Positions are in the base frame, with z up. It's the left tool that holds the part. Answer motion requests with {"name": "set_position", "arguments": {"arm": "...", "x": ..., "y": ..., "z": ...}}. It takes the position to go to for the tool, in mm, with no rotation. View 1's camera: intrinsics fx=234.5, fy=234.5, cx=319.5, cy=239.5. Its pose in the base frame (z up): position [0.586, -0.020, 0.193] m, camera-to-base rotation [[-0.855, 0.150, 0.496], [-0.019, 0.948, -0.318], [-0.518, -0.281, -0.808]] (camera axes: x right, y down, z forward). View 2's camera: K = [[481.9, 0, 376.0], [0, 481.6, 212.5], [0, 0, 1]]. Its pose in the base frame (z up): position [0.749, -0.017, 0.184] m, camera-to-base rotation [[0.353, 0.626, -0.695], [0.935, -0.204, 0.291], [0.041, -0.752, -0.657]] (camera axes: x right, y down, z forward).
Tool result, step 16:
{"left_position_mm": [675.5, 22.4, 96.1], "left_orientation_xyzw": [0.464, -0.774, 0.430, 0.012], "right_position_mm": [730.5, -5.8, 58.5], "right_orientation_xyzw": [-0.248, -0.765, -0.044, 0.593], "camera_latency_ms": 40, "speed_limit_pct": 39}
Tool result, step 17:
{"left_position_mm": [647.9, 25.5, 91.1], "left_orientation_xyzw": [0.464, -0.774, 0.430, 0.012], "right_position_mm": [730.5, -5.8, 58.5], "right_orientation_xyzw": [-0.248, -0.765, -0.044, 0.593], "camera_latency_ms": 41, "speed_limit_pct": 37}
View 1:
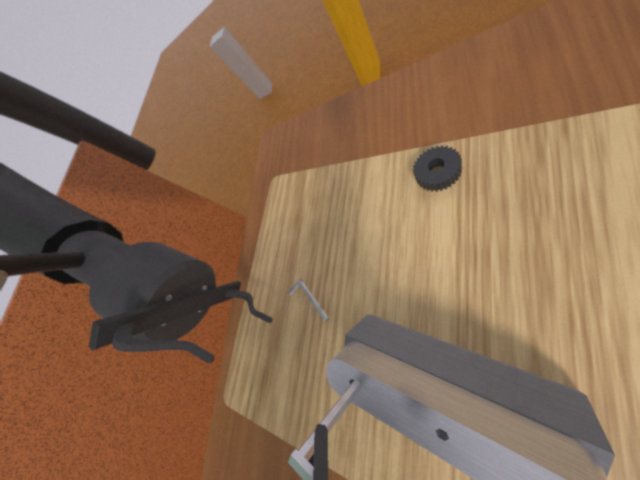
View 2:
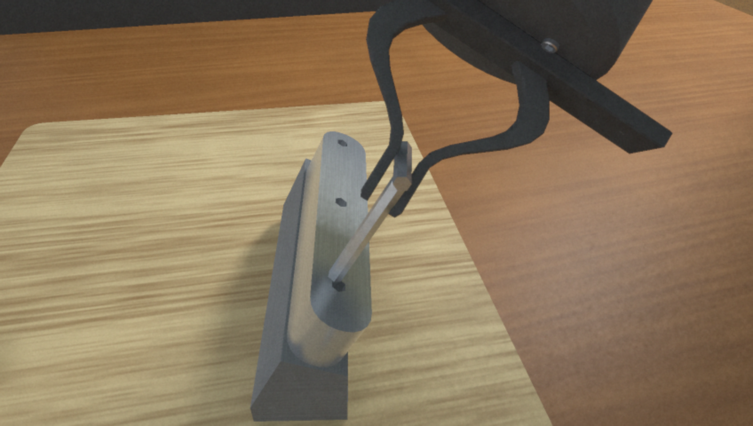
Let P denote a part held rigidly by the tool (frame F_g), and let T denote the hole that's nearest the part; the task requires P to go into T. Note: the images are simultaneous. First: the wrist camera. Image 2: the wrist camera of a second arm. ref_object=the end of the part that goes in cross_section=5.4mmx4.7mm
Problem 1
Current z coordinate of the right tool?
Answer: 58.5 mm
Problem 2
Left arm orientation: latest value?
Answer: [0.464, -0.774, 0.430, 0.012]
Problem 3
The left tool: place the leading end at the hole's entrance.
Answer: {"name": "set_position", "arguments": {"arm": "left", "x": 651.0, "y": 26.1, "z": 89.8}}
